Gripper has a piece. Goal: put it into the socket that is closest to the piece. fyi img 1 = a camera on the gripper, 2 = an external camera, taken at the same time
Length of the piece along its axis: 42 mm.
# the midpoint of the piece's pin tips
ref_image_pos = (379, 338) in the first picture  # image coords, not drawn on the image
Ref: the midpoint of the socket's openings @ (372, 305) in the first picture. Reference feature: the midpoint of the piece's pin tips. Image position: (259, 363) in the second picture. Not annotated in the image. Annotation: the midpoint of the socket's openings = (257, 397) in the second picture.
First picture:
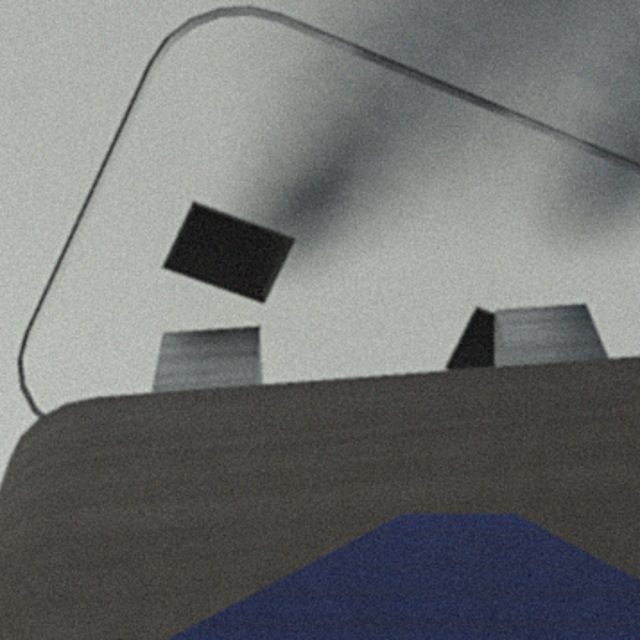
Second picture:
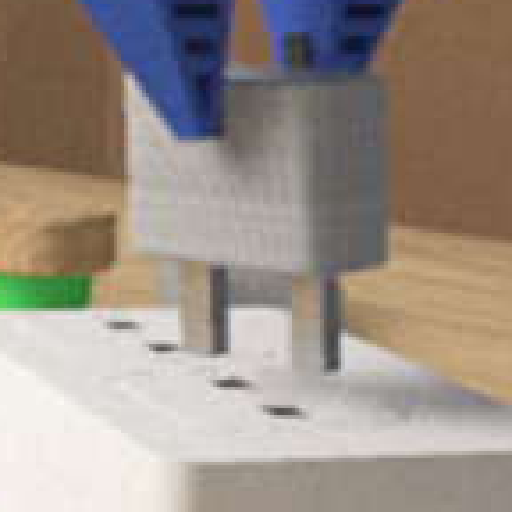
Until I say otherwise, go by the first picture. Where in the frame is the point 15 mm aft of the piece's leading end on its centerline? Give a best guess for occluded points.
(396, 499)
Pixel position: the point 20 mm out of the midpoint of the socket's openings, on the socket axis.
(402, 488)
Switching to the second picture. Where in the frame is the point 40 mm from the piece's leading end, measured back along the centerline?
(252, 88)
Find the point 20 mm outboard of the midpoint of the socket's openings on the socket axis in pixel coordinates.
(262, 260)
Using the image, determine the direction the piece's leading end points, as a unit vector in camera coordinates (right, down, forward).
[0.03, 1.00, 0.09]
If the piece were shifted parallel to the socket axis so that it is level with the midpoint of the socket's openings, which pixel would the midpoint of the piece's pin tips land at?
(258, 397)
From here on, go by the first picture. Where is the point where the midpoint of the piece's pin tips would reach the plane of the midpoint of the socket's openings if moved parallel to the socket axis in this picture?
(373, 302)
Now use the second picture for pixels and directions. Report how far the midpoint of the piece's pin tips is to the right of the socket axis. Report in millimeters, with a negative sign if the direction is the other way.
0
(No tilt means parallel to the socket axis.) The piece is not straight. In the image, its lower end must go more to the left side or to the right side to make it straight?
left
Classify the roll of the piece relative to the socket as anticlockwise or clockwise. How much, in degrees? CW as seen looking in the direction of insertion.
Anticlockwise, 26°
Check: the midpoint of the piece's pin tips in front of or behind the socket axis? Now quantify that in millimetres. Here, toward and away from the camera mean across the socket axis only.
0 mm
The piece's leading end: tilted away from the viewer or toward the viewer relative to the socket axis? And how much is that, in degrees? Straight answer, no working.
Away, 2°
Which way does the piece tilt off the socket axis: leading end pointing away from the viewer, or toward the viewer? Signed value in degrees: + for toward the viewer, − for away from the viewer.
-2
